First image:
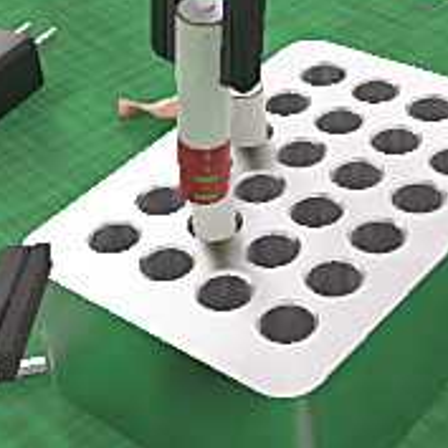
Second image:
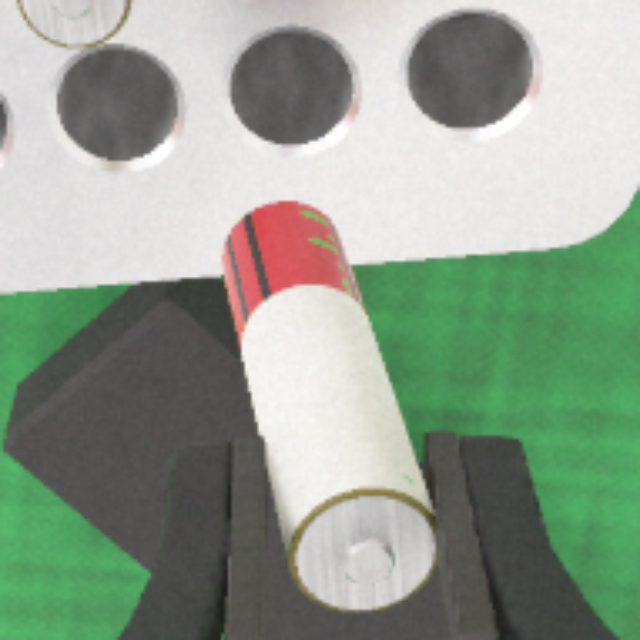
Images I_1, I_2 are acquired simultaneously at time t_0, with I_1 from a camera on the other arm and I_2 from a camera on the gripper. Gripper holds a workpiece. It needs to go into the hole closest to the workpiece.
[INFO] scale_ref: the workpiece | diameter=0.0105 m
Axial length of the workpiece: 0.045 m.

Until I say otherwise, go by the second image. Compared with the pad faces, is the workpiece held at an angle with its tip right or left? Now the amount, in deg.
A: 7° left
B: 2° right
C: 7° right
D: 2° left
A

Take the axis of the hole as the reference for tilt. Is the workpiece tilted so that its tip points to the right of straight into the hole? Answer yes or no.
no

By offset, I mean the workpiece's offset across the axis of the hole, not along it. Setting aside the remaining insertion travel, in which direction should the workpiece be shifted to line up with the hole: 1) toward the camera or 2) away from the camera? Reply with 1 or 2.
1

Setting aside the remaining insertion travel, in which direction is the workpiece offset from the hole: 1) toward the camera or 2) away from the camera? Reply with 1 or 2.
2

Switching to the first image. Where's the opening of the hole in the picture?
(224, 290)

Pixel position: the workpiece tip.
(203, 188)

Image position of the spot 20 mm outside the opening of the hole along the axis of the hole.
(215, 221)

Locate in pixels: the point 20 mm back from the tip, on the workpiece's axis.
(204, 113)

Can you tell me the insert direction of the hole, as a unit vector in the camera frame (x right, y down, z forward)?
[0.13, 0.78, 0.62]

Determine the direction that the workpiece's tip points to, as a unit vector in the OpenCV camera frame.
[0.03, 0.71, 0.70]

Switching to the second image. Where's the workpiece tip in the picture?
(281, 253)

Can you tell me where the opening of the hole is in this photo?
(290, 92)

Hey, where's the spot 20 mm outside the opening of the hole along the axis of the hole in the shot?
(286, 182)

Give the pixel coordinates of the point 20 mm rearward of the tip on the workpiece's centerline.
(314, 372)

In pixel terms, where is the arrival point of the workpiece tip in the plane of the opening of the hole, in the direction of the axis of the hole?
(288, 112)

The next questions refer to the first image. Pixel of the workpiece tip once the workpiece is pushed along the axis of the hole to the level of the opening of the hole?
(217, 294)

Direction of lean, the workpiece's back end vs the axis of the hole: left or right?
Right

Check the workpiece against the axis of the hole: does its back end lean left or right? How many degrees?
6° right
